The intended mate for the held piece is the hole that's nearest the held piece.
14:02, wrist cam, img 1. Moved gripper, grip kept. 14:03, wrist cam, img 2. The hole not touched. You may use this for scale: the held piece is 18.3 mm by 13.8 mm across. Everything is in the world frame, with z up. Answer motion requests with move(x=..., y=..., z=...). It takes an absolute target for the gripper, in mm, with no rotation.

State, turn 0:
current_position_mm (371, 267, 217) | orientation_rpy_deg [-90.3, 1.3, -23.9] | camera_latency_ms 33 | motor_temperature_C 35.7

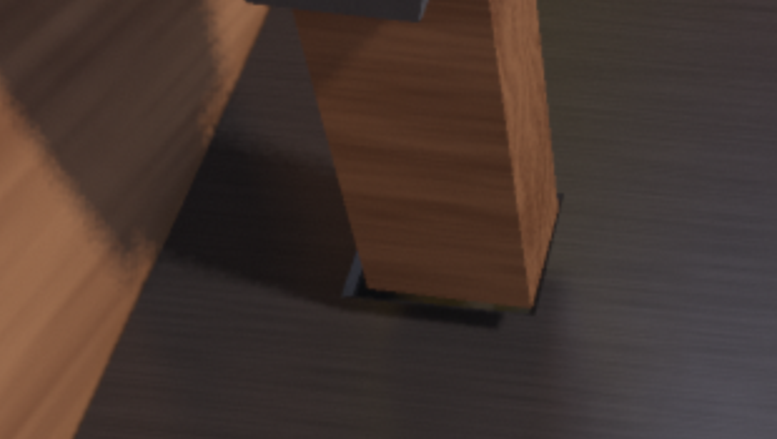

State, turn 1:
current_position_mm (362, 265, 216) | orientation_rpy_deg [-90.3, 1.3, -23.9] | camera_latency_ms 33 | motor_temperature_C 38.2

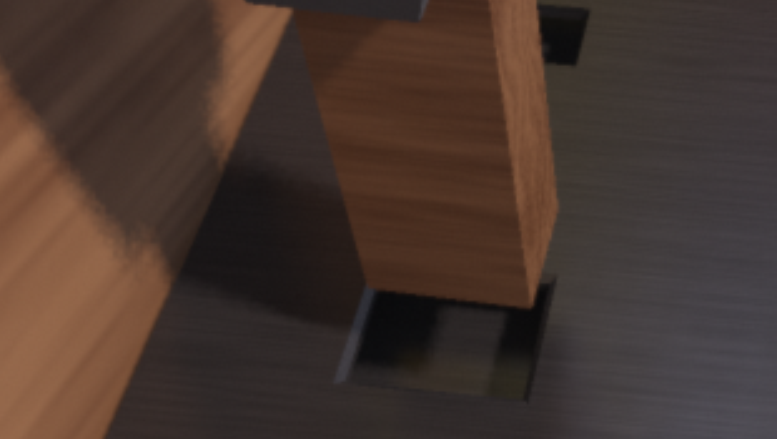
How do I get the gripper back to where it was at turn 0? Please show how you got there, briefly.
Now at (362, 265, 216)
Move by (9, 2, 1)
x: 362 + 9 = 371
y: 265 + 2 = 267
z: 216 + 1 = 217
Final answer: move(x=371, y=267, z=217)

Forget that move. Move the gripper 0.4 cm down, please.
move(x=362, y=265, z=212)

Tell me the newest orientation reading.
[-90.3, 1.3, -23.9]
